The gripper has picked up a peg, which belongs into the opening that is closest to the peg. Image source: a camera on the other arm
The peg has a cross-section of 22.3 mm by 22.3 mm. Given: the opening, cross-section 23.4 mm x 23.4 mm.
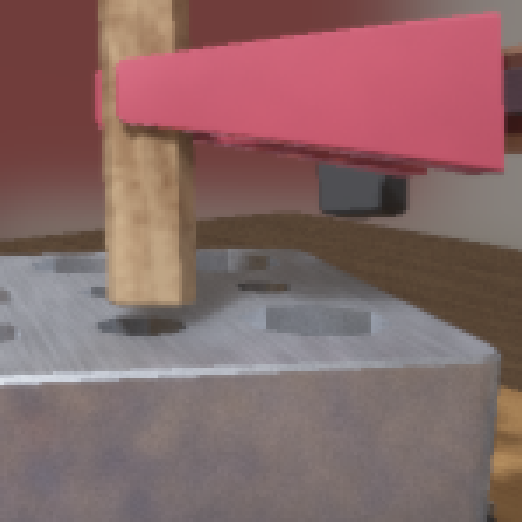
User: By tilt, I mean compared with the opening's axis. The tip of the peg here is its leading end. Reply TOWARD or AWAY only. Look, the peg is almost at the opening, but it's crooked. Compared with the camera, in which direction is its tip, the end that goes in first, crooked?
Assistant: TOWARD
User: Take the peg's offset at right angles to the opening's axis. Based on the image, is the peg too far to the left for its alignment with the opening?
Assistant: No
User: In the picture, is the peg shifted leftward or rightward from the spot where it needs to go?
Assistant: It's shifted rightward.
